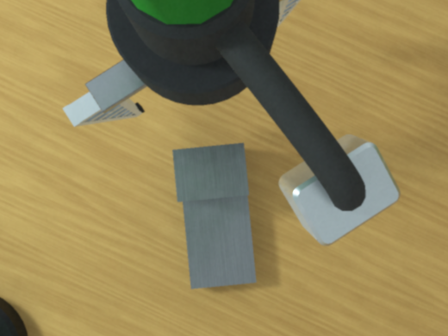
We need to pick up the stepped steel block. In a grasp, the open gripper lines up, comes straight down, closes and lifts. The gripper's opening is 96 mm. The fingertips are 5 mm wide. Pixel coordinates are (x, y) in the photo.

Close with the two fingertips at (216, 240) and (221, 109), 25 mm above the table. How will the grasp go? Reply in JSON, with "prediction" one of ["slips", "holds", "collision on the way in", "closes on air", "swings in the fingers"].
{"prediction": "holds"}
